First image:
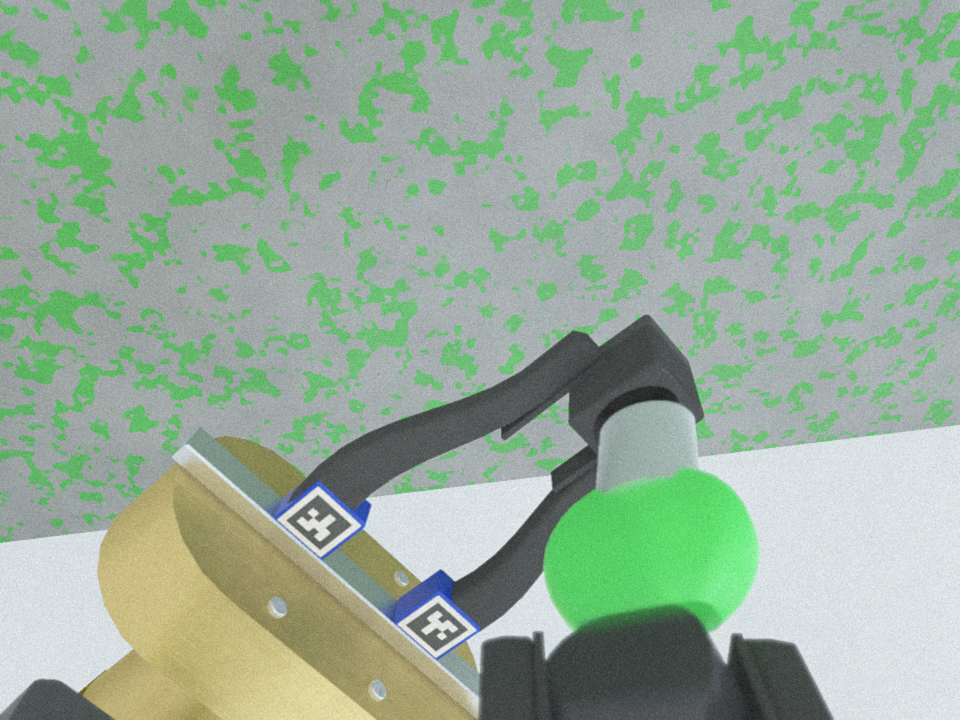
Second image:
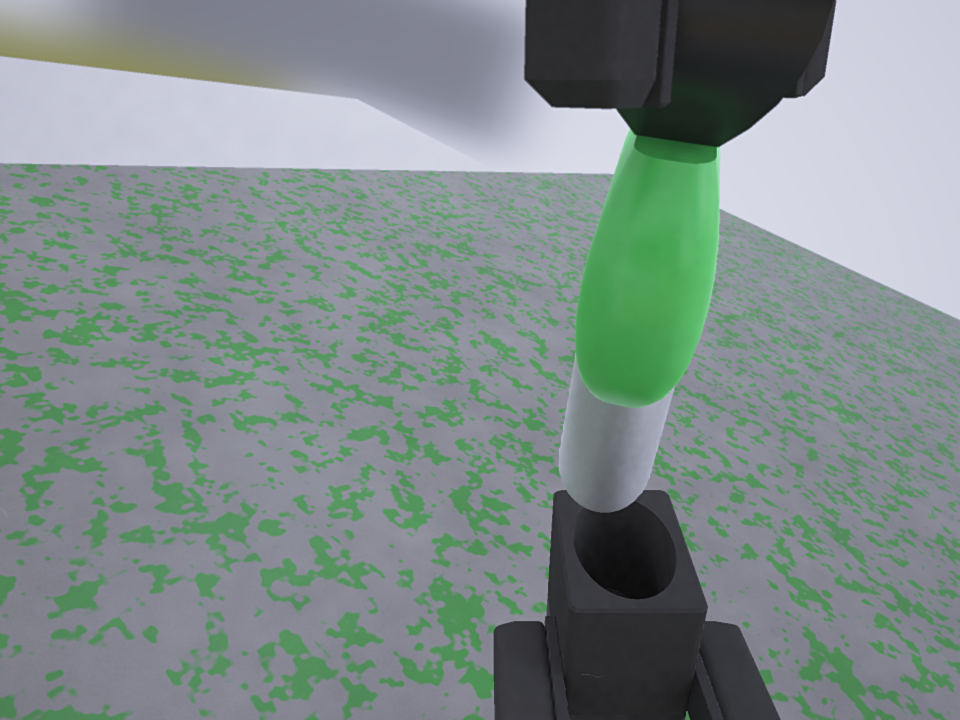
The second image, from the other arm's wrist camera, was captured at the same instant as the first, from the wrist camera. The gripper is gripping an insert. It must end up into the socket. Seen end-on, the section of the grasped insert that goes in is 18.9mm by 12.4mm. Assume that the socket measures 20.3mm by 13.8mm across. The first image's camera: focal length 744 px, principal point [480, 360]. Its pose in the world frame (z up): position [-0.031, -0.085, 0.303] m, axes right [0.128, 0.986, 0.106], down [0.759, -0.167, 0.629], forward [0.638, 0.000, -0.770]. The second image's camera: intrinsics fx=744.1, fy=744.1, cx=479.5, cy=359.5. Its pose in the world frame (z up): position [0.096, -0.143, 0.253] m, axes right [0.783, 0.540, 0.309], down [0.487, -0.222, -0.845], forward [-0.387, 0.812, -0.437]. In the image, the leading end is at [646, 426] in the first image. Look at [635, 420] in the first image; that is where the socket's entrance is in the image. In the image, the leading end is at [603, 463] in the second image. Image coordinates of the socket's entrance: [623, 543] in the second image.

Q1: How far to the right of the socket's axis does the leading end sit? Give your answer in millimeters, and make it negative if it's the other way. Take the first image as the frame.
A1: 2.0
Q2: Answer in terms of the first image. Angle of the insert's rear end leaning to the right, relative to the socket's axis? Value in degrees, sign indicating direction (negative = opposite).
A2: -5
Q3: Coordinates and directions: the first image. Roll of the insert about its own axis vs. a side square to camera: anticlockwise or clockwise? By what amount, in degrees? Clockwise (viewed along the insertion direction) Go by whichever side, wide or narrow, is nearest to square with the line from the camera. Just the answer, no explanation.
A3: anticlockwise, 21°
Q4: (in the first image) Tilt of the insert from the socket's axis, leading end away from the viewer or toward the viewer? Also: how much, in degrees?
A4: toward, 7°
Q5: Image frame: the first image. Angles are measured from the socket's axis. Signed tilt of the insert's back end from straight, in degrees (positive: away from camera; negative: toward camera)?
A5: +7°
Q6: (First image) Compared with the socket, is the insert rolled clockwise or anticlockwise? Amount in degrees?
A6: clockwise, 15°
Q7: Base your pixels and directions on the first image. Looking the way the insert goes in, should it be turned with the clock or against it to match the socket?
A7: Against it
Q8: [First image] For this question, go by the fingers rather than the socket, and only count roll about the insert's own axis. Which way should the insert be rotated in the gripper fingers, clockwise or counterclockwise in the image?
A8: Clockwise
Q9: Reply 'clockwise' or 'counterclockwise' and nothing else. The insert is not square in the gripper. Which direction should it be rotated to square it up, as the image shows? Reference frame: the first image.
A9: clockwise
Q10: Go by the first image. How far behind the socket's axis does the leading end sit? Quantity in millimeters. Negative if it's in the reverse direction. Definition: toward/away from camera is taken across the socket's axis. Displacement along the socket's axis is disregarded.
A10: -4.6
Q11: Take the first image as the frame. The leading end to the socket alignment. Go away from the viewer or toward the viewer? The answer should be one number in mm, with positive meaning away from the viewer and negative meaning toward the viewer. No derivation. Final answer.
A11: 4.6
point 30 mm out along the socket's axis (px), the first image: [646, 507]
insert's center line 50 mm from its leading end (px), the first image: [647, 647]
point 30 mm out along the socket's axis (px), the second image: [647, 349]
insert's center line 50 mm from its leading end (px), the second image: [687, 86]
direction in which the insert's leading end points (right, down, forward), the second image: [-0.06, 0.80, 0.59]
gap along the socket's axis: 10.5 mm
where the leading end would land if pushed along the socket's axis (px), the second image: [598, 523]
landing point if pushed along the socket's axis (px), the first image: [642, 400]
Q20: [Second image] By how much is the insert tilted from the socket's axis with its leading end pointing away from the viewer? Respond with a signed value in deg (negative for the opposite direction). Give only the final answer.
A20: 7
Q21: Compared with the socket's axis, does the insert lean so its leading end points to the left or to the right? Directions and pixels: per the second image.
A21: left
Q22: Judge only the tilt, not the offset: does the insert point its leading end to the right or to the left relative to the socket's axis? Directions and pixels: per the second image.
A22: left
